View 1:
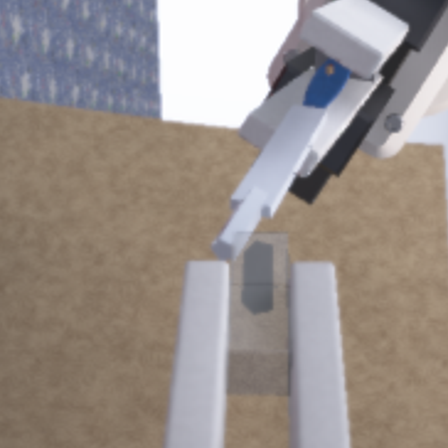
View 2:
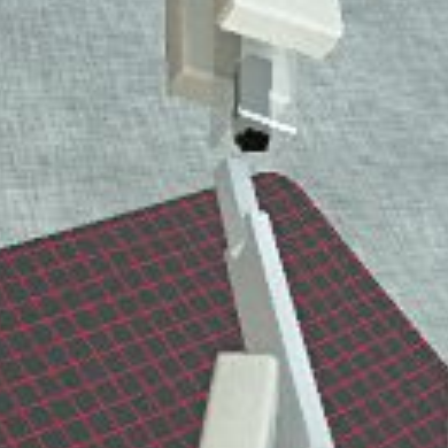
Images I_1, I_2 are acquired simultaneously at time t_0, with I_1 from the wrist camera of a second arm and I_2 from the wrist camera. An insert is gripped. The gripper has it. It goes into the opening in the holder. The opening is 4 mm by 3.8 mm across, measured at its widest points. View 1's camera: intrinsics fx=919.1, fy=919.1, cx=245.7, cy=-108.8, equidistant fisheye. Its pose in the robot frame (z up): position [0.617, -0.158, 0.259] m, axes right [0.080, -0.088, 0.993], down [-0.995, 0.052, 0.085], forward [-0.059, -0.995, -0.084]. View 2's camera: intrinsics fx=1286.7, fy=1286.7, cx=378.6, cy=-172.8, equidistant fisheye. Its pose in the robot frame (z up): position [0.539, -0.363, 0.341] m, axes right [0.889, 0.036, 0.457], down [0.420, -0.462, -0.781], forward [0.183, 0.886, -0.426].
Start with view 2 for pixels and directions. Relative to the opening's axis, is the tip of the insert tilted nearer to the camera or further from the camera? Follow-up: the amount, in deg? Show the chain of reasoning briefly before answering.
If it were straight, the insert would be seen about 50° from end-on
It's seen about 36° from end-on
Its back end leans 50 - 36 = 14° nearer to the camera, so its tip points further from the camera
Answer: further, 14°
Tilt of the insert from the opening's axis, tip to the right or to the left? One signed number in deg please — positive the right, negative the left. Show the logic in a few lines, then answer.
Tip at [230, 170]
30 mm back along its center line: [279, 369]
If it were straight, that would be at [221, 423]
The difference has a component of 56.6 px to the right
At about 11.54 px/mm, that's 56.6 / 11.54 = 4.9 mm
Its back end leans asin(4.9 / 30) = 9° that way, so its tip points to the left
Answer: -9
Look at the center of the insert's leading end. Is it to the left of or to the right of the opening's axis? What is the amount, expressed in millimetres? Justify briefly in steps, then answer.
Tip at [230, 170], opening at [252, 141]
Gap along the axis ≈ 0.6 mm
Pushed straight in, it lands at [230, 165]
Its miss has a component of 21.2 px to the left
Scale that way ≈ 9.71 px/mm
Offset = 21.2 / 9.71 = 2.2 mm
Answer: left, 2.2 mm
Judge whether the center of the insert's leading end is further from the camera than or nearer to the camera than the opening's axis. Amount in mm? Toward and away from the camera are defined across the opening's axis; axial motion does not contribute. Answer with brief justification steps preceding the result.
View 2: tip at [230, 170], opening at [252, 141]
View 1: tip at [223, 250], opening at [259, 252]
Let g be the gap along the axis, d the offset away from view 2's camera, and s the offset to the right in view 2
s ≈ -2.2 mm
In view 2 it looks 3.1 mm out along the axis: 0.75 g + 0.66 d + 0.01 s = 3.1
In view 1 it looks -4.6 mm across the axis (right is positive): -0.9 d + 0.43 s = -4.6
Solving: g = 0.6 mm, d = 4.1 mm
Answer: further, 4.1 mm
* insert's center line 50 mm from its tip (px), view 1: [322, 92]
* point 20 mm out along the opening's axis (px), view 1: [261, 178]
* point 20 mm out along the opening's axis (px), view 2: [248, 303]
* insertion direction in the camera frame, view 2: [-0.05, -0.57, 0.82]
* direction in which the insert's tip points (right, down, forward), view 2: [-0.23, -0.35, 0.91]
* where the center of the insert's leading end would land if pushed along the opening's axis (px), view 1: [223, 253]
